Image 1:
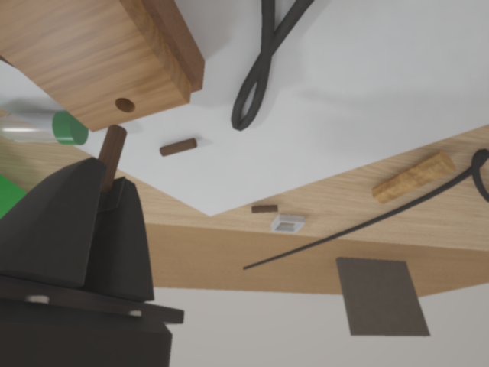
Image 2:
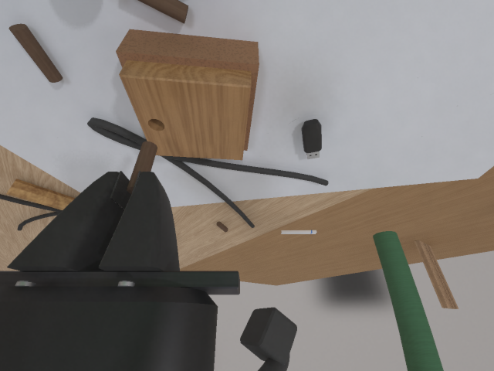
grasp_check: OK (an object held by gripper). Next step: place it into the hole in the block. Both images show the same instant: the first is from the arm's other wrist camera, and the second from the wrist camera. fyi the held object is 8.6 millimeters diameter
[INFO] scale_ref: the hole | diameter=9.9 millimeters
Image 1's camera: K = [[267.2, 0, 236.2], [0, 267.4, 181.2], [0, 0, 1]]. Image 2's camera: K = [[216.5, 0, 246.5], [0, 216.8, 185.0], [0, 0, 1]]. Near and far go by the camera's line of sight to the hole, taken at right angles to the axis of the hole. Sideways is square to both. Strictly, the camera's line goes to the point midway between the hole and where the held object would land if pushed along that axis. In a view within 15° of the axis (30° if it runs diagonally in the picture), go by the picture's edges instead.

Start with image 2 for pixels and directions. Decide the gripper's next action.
It's lined up and straight, so push it straight in.
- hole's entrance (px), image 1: (125,105)
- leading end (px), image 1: (117,131)
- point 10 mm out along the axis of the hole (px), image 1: (120,119)
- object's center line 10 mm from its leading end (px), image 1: (112,147)
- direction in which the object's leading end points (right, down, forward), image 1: [0.00, -0.85, 0.53]
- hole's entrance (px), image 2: (156,125)
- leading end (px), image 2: (149,146)
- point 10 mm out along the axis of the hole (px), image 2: (152,136)
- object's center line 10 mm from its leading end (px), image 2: (145,159)
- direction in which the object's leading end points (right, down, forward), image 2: [0.00, -0.85, 0.53]
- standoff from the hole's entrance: 18 mm
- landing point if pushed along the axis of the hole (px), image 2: (156,125)
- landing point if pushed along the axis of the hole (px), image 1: (125,105)
